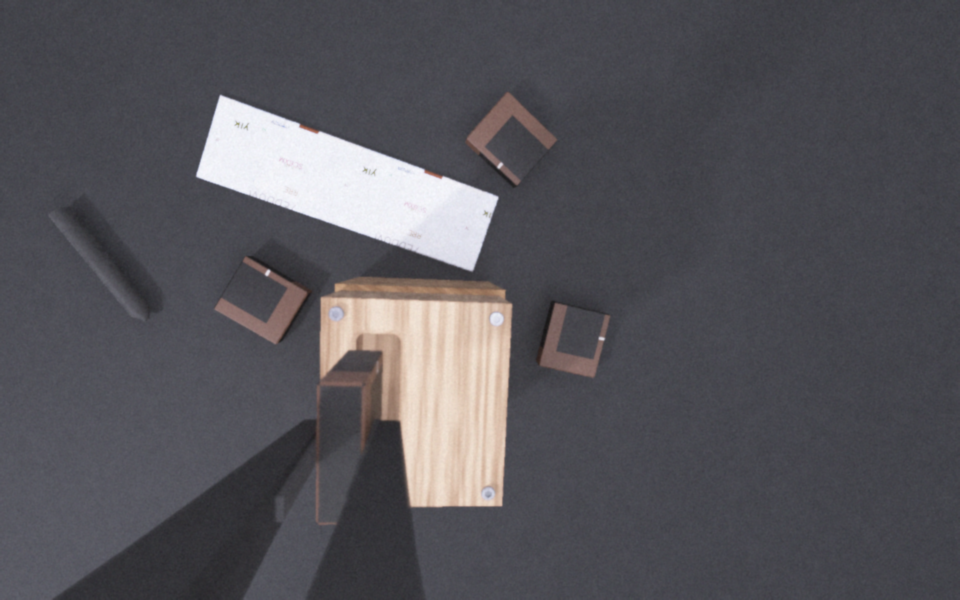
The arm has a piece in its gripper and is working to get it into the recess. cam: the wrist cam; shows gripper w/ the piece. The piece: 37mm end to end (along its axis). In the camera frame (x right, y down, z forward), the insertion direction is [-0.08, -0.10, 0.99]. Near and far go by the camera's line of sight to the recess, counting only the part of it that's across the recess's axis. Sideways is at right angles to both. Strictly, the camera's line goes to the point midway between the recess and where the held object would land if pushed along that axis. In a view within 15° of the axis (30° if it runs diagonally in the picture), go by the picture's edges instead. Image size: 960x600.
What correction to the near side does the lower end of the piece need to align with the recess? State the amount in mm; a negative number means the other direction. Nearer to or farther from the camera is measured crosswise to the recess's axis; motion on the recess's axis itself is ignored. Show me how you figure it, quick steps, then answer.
Leading end at (364, 404), recess at (377, 387)
Gap along the axis ≈ 28.0 mm
Pushed straight in, it lands at (376, 379)
Its miss has a component of 6.5 px to the near side
Scale that way ≈ 2.74 px/mm
Offset = 6.5 / 2.74 = 2.4 mm
Answer: -2.4
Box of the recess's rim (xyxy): [353, 333, 401, 439]
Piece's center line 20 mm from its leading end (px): (353, 427)
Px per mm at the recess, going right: 2.8
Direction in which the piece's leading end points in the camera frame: [-0.08, -0.10, 0.99]
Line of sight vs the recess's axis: 17°
